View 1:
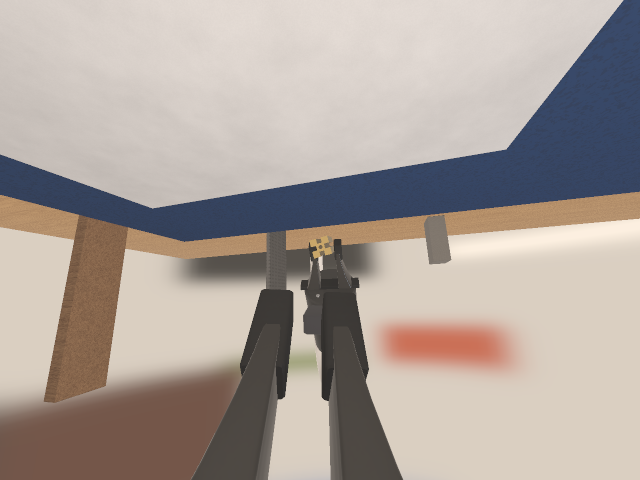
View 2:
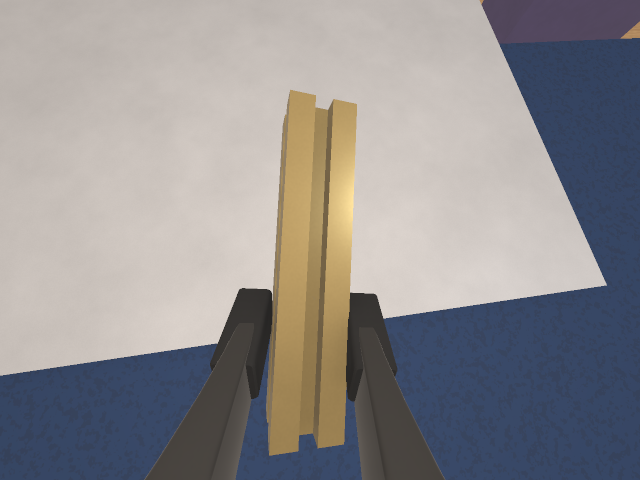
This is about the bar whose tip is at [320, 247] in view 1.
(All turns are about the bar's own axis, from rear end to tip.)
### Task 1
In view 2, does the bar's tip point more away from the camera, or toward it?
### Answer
Away
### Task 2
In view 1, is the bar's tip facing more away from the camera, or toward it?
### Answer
Toward
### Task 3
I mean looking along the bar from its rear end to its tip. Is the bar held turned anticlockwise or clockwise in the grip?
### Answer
Clockwise
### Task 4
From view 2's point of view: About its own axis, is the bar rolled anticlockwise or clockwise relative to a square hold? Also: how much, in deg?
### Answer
Clockwise, 12 degrees
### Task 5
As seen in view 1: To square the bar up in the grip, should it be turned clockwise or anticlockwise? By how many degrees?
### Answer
Clockwise, 12 degrees
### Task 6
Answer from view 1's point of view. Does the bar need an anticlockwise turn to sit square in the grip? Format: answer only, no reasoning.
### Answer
No
